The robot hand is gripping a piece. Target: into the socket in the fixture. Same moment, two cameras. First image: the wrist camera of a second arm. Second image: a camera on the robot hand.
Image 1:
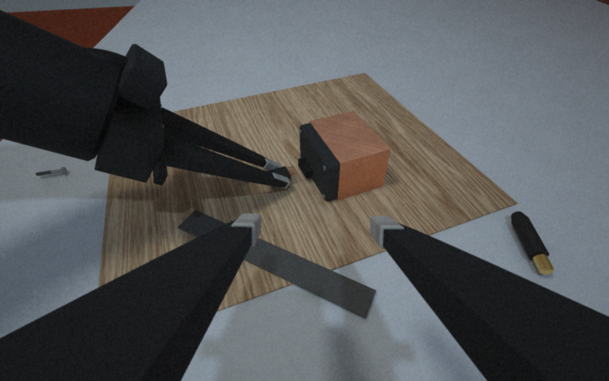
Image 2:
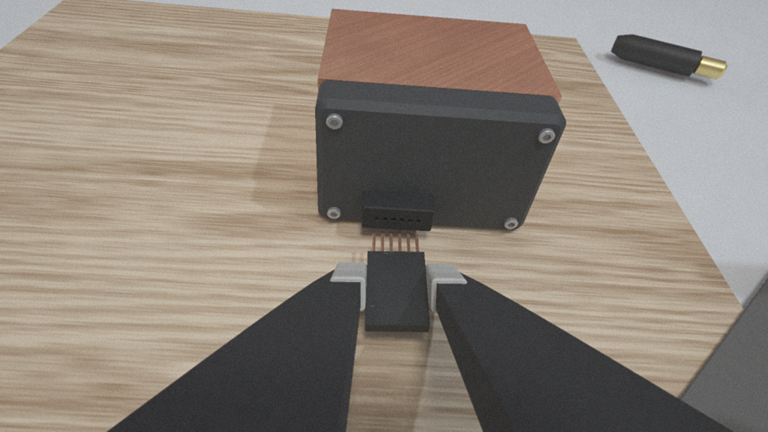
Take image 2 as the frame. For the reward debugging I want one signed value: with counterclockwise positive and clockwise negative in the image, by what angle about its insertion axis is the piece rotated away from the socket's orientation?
3.4°

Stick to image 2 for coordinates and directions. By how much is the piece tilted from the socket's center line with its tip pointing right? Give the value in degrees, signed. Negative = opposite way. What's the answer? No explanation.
0.0

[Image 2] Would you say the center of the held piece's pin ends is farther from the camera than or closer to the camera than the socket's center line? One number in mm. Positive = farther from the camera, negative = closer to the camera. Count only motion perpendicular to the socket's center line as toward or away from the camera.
-0.1
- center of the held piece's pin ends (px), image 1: [295, 169]
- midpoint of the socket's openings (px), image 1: [301, 168]
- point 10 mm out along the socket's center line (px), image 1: [292, 171]
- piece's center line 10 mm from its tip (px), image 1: [286, 172]
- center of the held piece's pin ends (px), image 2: [395, 234]
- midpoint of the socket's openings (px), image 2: [397, 220]
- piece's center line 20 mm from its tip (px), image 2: [396, 289]
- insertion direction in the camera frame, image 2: [0.01, -0.72, 0.69]
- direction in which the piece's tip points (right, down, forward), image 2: [0.01, -0.72, 0.69]
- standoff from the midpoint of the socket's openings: 6.3 mm
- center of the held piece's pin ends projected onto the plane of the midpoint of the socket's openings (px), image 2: [394, 219]
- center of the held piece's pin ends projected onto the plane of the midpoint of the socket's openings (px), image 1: [301, 168]

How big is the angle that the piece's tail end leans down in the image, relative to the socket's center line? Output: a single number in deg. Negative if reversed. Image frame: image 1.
0.0
